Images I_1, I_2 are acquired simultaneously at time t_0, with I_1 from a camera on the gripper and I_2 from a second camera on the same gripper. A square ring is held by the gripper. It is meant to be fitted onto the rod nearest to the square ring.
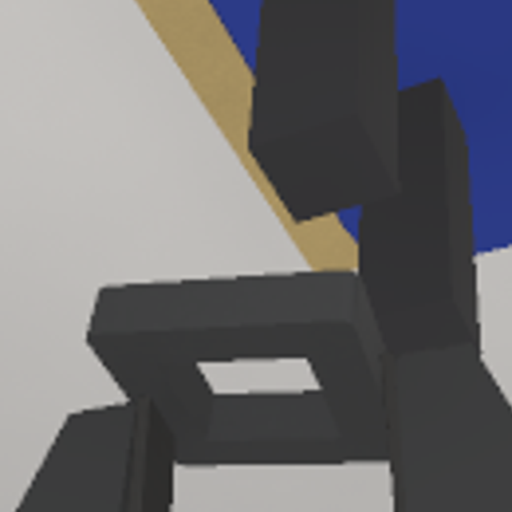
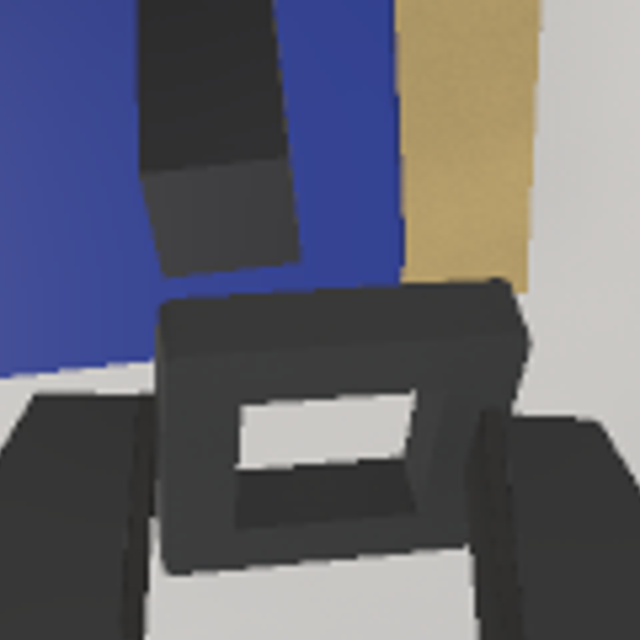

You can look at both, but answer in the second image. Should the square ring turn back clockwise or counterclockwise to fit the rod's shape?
counterclockwise
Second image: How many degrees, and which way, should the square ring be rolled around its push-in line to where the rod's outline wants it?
10° counterclockwise.
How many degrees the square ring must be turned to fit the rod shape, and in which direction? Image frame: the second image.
10° counterclockwise
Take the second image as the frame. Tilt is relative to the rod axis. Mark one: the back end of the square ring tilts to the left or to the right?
right
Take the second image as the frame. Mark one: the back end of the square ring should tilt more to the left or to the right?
left
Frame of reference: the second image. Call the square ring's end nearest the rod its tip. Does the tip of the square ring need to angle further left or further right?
Further right
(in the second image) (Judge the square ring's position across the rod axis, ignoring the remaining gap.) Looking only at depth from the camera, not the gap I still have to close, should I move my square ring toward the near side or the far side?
Toward the far side.
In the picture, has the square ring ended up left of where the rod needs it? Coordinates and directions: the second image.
No
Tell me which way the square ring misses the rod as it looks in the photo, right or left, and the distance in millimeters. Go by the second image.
Right, 5.5 millimeters
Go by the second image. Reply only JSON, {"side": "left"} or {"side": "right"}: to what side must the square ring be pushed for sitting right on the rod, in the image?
{"side": "left"}
